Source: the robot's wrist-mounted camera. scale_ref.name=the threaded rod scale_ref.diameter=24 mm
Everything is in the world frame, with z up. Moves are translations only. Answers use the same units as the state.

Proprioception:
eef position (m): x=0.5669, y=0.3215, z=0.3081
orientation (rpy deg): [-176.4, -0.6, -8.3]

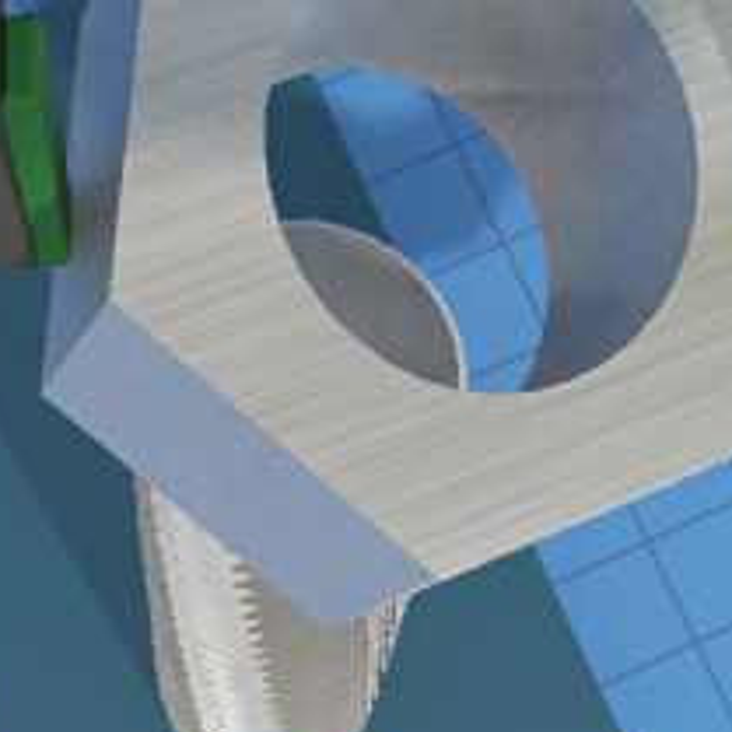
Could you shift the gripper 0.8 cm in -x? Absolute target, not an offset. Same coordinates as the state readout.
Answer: x=0.5589, y=0.3215, z=0.3081
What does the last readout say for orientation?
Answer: [-176.4, -0.6, -8.3]
